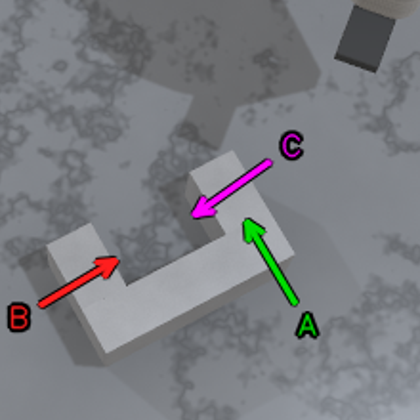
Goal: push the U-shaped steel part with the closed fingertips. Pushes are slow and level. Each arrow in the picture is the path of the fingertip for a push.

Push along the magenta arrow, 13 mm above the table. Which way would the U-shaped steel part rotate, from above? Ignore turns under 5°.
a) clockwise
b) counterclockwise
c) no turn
b

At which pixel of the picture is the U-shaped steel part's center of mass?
(174, 269)

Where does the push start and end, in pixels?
From (268, 162) to (195, 214)
